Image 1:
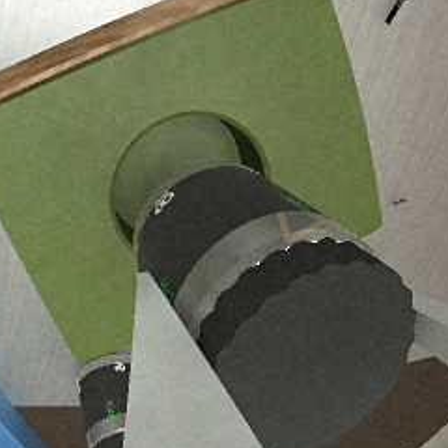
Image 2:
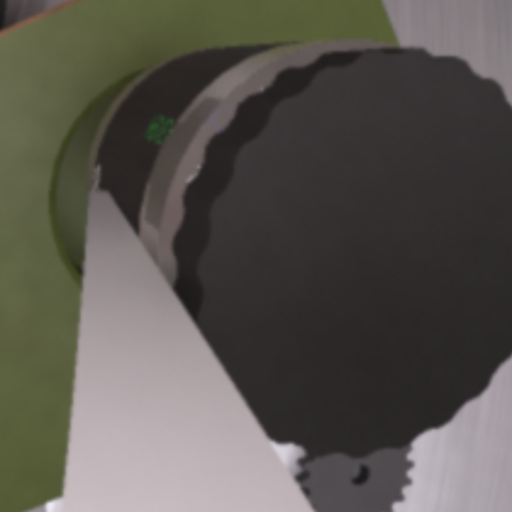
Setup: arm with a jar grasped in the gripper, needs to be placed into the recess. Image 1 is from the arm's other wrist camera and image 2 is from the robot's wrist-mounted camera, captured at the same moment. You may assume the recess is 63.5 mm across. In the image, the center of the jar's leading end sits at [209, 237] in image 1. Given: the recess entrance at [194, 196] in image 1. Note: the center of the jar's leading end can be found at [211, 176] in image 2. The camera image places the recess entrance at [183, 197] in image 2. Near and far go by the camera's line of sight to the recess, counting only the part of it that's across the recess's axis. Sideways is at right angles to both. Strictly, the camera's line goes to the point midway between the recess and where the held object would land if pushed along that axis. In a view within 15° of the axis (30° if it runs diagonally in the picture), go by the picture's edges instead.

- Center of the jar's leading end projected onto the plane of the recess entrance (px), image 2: [182, 167]
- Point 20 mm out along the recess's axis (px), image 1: [209, 214]
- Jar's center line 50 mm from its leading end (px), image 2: [302, 219]
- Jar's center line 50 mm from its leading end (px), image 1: [266, 306]
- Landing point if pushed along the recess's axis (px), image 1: [193, 214]

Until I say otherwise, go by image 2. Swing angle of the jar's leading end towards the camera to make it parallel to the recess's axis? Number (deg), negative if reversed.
0
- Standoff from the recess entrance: 22.6 mm

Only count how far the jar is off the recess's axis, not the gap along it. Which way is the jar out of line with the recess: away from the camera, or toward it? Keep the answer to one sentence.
It is out of line toward the camera.

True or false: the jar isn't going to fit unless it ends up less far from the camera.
False

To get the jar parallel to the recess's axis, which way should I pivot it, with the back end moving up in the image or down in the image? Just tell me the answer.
Up

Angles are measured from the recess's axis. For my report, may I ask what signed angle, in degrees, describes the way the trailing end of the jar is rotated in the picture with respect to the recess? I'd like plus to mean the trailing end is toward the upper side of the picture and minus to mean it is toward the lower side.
-2°
